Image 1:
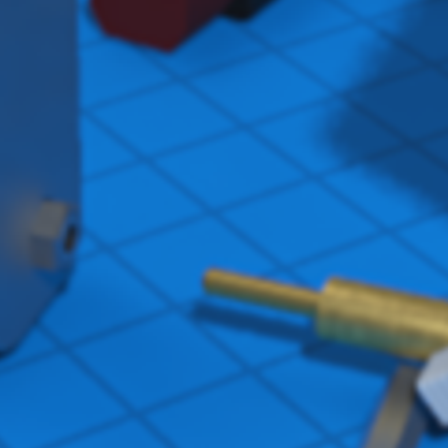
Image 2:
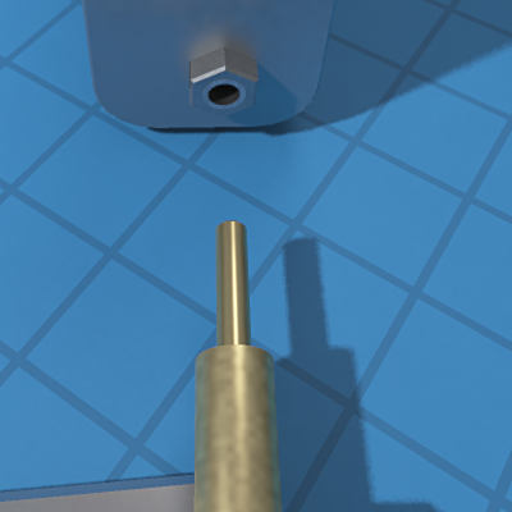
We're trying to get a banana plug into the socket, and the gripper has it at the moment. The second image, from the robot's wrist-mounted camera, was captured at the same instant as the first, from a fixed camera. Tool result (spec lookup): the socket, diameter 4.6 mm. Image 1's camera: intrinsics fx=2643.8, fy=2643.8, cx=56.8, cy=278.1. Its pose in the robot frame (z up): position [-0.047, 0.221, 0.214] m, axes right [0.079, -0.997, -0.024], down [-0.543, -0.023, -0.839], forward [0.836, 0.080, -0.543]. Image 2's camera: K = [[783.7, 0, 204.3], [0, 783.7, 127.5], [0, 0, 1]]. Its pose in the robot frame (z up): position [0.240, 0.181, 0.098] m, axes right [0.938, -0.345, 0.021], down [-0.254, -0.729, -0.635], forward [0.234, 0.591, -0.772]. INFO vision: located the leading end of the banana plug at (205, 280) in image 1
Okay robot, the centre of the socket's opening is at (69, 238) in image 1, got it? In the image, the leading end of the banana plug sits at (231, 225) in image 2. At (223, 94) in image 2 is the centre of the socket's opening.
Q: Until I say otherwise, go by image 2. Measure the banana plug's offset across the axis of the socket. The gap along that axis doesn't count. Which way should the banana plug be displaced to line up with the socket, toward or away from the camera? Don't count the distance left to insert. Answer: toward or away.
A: toward
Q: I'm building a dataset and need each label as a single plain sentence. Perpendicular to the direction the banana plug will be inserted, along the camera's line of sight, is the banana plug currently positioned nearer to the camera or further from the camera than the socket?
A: It is positioned further from the camera.
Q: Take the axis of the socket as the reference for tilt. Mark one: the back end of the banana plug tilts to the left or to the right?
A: left
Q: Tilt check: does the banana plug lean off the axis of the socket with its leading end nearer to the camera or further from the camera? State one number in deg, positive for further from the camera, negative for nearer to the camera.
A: 0.4
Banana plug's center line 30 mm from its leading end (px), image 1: (410, 325)
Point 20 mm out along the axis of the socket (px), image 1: (202, 265)
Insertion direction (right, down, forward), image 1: [-0.92, -0.19, 0.34]
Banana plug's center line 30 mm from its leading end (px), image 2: (237, 472)
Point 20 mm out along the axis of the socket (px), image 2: (232, 213)
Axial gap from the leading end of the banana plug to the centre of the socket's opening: 20.4 mm
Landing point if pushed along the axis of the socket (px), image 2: (223, 105)
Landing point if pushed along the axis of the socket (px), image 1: (70, 252)
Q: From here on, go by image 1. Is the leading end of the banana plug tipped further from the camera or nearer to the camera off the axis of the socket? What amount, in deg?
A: Further, 1.8°
